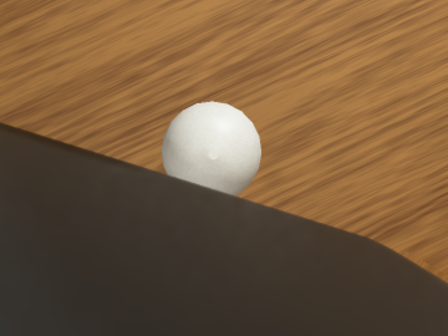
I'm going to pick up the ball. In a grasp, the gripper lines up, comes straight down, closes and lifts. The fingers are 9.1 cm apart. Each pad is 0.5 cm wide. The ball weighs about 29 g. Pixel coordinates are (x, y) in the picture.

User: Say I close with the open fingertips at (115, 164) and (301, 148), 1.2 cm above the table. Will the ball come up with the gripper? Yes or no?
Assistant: Yes
